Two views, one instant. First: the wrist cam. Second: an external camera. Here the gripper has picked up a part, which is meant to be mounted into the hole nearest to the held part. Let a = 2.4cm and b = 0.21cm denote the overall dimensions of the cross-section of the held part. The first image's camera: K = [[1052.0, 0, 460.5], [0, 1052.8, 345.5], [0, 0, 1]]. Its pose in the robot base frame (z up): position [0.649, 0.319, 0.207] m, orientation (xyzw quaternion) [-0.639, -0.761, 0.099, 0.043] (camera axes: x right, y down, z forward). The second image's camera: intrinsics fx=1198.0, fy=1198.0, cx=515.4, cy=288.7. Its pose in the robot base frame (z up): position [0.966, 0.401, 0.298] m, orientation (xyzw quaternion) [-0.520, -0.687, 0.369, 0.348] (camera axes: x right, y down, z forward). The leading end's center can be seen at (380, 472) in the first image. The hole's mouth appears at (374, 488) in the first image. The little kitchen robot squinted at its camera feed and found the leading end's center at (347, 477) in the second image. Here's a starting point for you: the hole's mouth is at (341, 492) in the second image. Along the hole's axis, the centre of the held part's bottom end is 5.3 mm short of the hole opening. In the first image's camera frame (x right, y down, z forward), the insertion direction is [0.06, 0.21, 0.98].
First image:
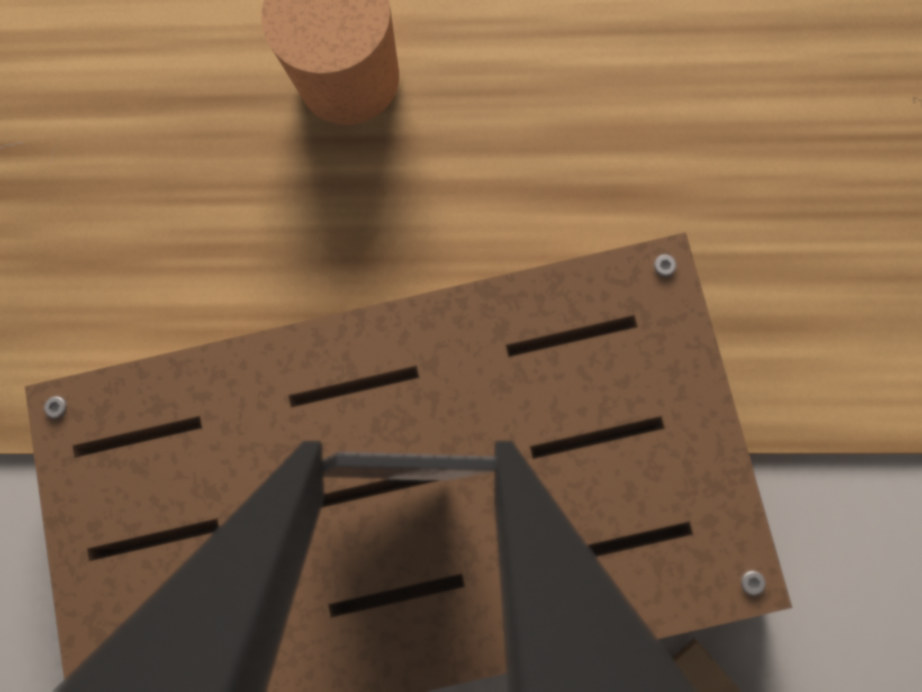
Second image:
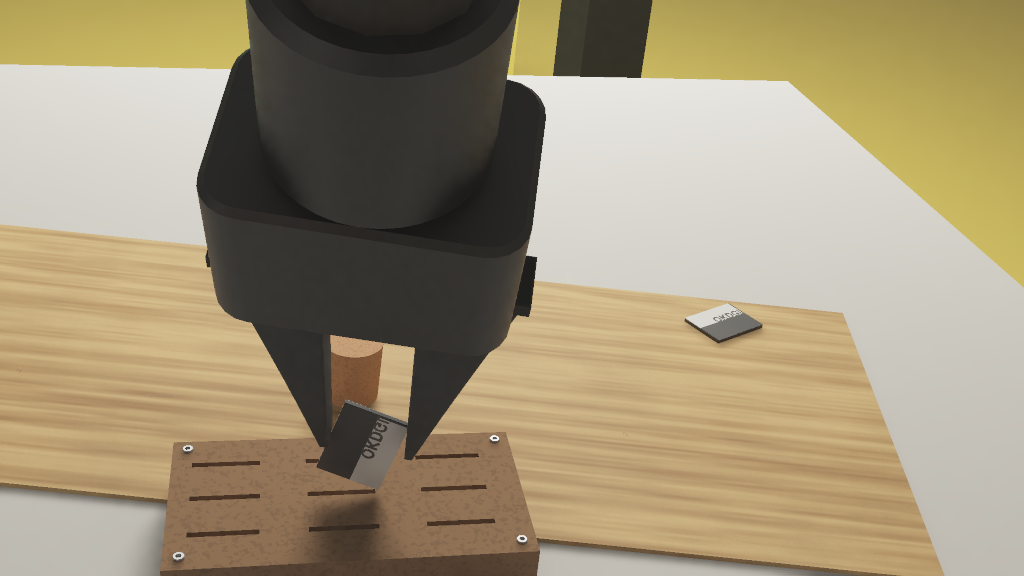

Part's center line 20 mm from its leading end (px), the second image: (366, 437)
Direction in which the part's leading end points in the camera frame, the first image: [-0.25, 0.17, 0.95]
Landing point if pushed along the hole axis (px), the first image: (384, 475)
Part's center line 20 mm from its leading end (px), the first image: (402, 466)

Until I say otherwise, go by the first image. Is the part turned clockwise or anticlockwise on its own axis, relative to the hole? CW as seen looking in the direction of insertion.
Clockwise

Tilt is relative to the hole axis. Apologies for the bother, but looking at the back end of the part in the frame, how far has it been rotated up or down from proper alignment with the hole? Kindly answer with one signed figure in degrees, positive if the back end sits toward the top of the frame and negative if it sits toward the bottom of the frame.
-2.0°

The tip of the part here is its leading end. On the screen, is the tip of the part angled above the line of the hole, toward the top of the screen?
Yes

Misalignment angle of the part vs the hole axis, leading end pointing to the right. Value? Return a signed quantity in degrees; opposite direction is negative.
-17.9

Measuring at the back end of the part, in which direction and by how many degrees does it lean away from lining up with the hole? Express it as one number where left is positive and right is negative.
-17.9°
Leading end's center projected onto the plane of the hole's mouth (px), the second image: (347, 488)
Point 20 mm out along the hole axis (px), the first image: (357, 479)

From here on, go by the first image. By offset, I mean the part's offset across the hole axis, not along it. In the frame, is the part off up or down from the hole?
up

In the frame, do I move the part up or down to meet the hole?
down
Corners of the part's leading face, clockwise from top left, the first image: (312, 464), (447, 468), (446, 480), (311, 477)

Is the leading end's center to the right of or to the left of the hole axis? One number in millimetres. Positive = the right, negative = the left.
+1.8

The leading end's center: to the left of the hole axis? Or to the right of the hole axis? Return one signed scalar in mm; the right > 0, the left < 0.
+1.8
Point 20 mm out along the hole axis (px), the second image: (342, 448)
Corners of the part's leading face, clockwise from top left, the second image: (317, 464), (379, 486), (378, 490), (315, 467)

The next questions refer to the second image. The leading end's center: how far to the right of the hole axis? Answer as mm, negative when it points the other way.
+2.1

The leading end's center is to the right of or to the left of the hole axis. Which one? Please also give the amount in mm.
2.1 mm right

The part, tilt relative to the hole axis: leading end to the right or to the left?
Left

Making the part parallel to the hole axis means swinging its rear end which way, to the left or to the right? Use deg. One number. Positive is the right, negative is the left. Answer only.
-17.4
